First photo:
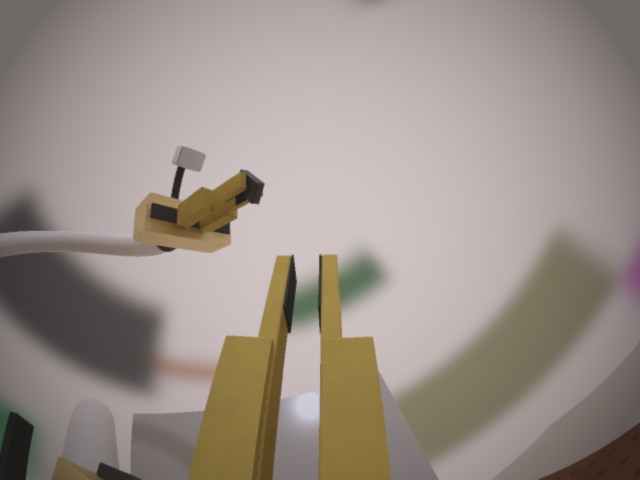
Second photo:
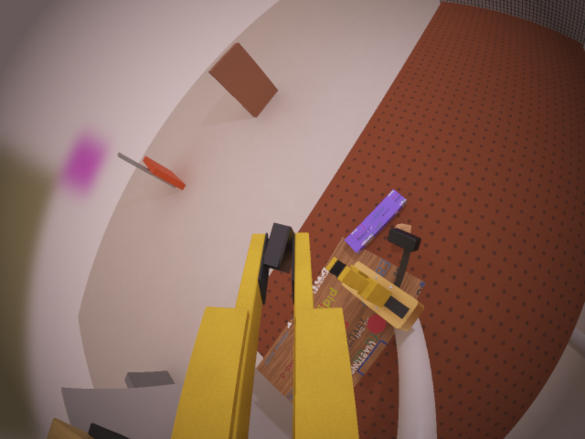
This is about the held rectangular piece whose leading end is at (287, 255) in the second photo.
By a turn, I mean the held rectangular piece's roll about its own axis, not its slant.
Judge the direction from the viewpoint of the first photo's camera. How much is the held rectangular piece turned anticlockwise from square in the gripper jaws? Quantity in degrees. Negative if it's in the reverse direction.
16
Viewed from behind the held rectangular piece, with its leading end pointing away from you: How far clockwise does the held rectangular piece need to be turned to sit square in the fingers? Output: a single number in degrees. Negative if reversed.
-16
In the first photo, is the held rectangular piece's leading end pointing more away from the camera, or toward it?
Toward
